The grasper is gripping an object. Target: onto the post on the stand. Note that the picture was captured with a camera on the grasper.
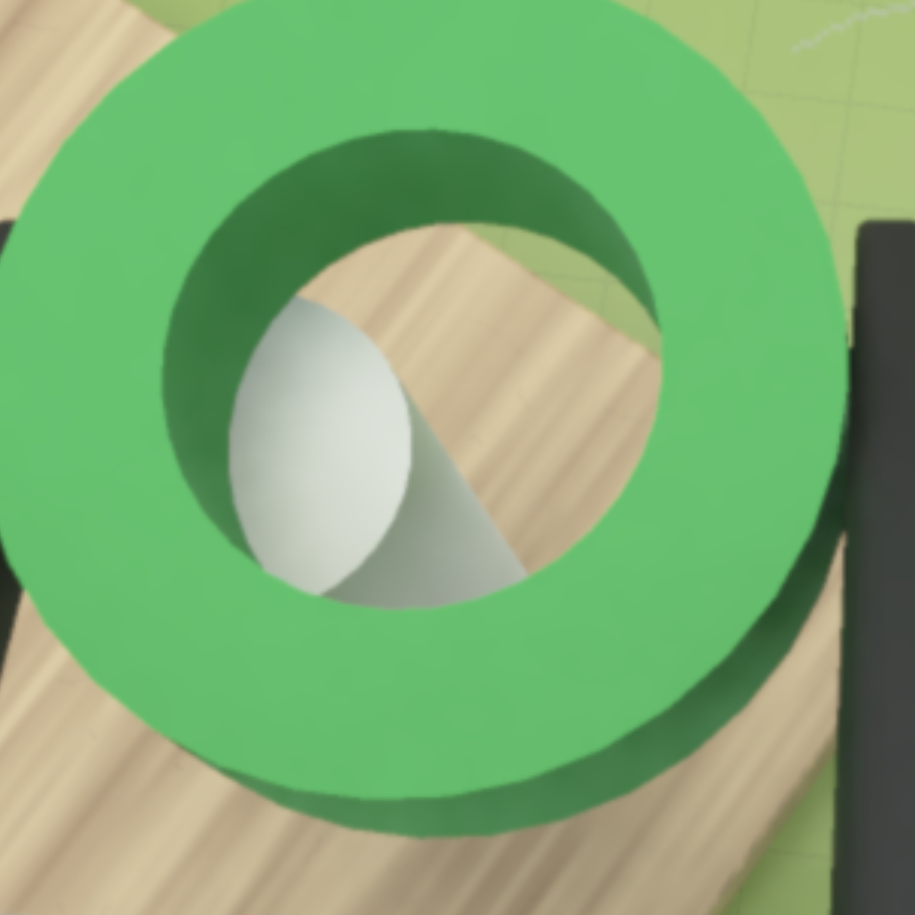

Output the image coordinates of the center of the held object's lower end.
[458, 440]
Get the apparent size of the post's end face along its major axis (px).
344
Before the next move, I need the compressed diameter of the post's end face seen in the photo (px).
320
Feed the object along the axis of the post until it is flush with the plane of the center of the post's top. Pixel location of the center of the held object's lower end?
[459, 442]
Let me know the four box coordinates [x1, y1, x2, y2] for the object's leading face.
[59, 69, 854, 837]
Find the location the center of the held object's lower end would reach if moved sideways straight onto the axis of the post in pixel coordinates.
[240, 449]
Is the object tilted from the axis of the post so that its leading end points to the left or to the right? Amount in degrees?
0 degrees
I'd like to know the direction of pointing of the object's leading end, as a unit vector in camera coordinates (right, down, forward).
[0.00, 0.27, 0.96]
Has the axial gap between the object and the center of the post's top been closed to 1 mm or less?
Yes
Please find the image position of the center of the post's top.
[242, 451]
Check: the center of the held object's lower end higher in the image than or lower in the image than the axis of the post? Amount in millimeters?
0.5 mm higher
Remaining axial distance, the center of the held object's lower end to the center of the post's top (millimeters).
0.4 mm
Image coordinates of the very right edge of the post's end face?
[410, 451]
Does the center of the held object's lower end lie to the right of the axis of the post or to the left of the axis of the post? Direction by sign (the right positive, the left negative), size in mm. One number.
11.0
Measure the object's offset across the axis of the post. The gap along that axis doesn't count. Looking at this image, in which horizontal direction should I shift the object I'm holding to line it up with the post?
To the left.
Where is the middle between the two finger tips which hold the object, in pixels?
[466, 276]
